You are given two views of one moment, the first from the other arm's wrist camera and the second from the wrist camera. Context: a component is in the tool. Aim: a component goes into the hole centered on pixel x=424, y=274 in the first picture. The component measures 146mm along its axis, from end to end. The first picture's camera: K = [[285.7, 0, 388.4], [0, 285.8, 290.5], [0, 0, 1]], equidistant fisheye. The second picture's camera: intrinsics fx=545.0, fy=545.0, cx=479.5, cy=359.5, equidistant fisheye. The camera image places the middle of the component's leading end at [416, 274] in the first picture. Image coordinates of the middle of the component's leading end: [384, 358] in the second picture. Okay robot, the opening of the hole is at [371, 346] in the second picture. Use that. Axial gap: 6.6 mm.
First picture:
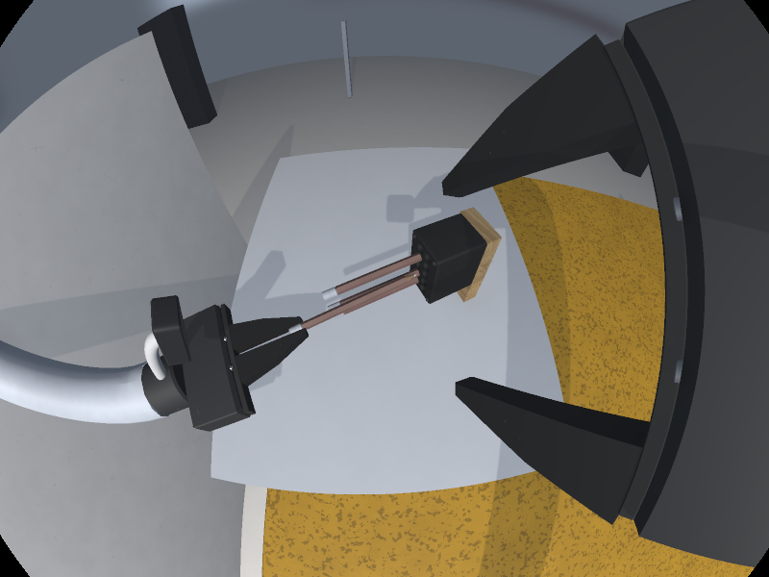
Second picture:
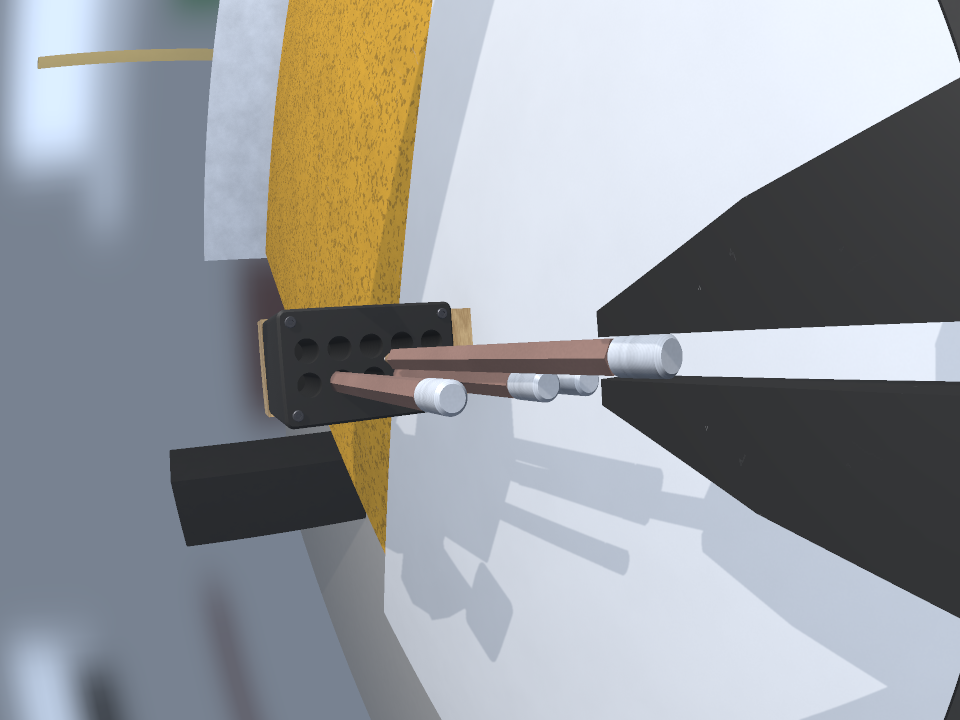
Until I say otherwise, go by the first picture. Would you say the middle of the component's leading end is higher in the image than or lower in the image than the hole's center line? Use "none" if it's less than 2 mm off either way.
higher
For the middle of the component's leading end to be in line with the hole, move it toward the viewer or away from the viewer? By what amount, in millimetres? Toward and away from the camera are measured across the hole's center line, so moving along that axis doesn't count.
toward, 6 mm
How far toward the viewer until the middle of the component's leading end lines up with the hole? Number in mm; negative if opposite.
6
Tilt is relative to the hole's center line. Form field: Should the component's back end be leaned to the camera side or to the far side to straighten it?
The back end should be leaned 3° to the camera side.
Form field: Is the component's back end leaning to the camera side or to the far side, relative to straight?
The back end leans 3° to the far side.
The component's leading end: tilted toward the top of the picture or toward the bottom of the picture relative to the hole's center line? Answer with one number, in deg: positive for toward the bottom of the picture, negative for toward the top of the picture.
-1
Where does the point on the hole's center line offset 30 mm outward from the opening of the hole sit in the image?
[399, 285]
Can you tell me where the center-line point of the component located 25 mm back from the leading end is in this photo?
[395, 284]
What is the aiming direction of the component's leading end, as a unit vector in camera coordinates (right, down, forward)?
[0.90, -0.41, 0.17]
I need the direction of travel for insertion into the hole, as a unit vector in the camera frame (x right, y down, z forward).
[0.90, -0.39, 0.22]
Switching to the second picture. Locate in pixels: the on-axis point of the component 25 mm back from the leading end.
[409, 358]
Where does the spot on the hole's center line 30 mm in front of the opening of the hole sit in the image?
[395, 344]
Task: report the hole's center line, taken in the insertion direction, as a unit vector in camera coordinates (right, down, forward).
[-0.48, 0.00, 0.88]
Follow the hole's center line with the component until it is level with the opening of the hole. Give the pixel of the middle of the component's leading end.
[379, 359]
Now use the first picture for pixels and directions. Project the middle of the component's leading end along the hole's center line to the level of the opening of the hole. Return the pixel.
[421, 272]
